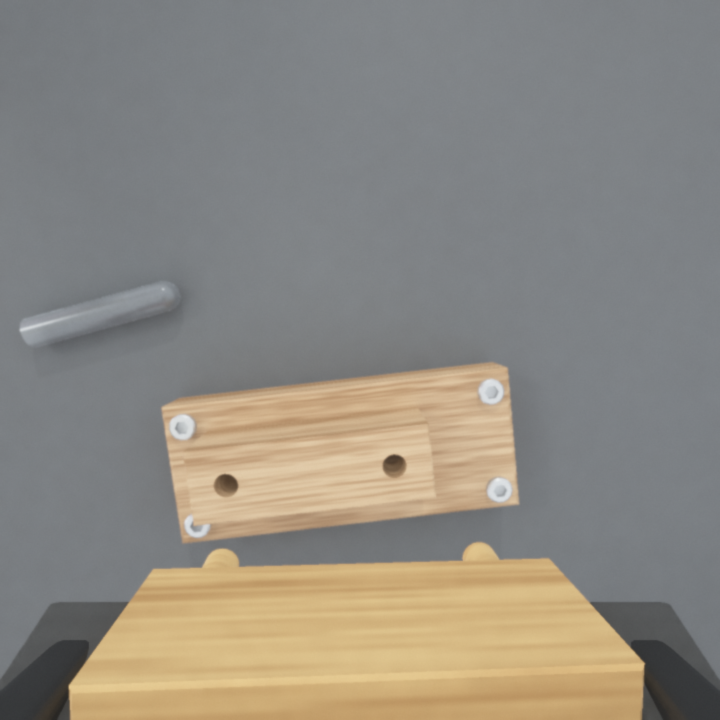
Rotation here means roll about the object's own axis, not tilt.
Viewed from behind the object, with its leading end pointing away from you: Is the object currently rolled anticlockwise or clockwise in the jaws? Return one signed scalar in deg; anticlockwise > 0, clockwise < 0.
0
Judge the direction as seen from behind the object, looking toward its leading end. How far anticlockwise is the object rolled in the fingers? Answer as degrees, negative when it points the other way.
0
